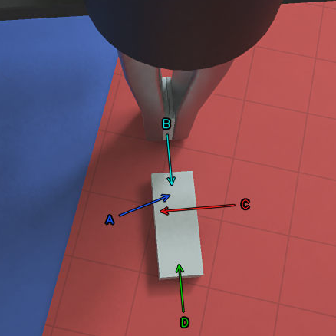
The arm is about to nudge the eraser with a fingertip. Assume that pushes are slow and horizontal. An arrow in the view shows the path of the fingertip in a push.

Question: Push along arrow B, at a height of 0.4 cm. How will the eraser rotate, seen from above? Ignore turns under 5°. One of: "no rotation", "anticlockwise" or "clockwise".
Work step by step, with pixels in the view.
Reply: The push goes from [167, 134] to [171, 184].
In the view, it goes mostly down.
The center of mass is at [175, 225].
The push's line passes through the center of mass.
Pushing down, through the center of mass, slides it with almost no turn.
Answer: no rotation
